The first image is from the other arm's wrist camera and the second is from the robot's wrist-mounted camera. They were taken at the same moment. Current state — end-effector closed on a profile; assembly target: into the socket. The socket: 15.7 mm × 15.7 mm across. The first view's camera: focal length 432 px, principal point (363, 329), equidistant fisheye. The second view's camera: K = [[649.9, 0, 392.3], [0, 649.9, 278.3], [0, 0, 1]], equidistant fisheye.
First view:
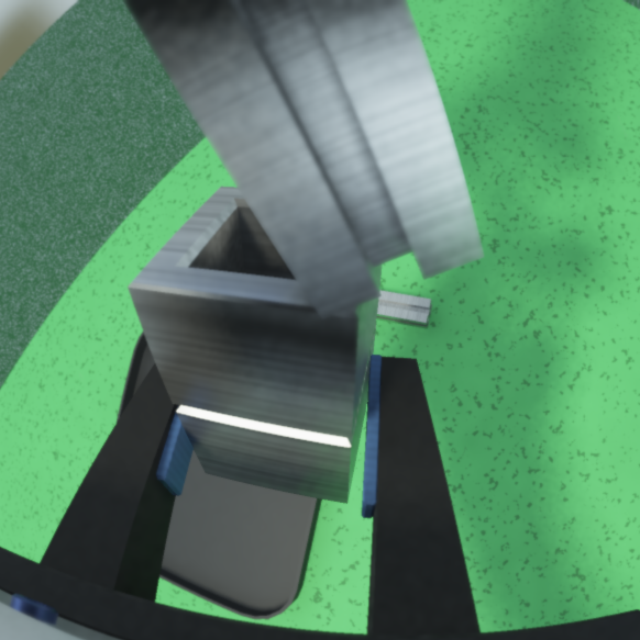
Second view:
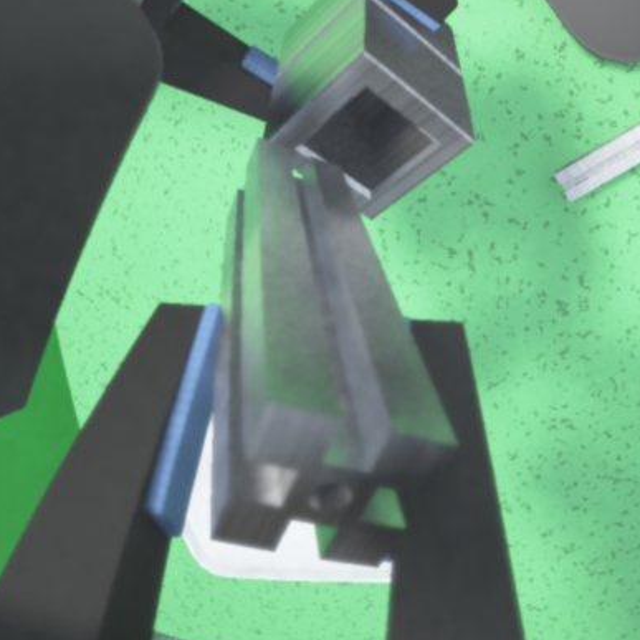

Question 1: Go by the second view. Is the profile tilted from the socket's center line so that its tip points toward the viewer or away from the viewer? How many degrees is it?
24° away
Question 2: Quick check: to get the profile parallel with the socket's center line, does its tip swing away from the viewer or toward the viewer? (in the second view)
Toward
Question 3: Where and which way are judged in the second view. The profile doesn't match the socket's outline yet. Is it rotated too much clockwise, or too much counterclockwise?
It's rotated too much counterclockwise.
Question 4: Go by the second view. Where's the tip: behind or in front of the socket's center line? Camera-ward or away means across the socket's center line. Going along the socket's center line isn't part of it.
Behind
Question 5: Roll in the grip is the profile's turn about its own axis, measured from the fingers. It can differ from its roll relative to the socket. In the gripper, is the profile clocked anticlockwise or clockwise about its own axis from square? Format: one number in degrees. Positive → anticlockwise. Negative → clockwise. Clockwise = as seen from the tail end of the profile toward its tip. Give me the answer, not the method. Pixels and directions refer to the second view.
-23
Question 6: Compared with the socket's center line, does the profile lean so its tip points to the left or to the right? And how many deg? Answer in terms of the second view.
7° left
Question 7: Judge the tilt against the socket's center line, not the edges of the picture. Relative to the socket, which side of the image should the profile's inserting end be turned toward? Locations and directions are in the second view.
Right
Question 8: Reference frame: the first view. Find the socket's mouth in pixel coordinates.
(271, 233)
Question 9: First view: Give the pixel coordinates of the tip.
(386, 240)
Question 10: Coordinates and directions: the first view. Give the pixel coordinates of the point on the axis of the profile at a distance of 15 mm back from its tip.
(324, 104)
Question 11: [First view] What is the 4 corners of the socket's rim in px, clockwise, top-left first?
(237, 201), (346, 210), (318, 277), (185, 262)
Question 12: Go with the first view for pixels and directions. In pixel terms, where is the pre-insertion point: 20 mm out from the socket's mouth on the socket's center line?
(262, 67)
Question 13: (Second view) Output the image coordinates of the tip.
(283, 191)
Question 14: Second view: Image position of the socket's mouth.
(367, 145)
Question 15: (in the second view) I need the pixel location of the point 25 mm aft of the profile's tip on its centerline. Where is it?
(291, 253)
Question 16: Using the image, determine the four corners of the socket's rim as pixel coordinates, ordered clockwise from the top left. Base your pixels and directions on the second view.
(301, 148), (365, 90), (434, 144), (370, 194)
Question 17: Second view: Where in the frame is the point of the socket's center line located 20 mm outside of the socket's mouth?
(367, 231)
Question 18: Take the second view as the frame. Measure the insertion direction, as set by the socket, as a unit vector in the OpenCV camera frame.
[-0.03, -0.77, 0.64]
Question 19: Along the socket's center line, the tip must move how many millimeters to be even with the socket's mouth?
4 mm
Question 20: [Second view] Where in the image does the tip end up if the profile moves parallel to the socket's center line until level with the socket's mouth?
(285, 174)
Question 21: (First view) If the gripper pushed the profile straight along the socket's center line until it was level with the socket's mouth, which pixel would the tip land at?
(382, 277)
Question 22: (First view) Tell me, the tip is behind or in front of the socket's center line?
In front
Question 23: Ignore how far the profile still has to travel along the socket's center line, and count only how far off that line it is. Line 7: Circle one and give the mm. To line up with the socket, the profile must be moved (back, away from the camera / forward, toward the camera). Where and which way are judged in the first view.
Back, away from the camera, 9 mm
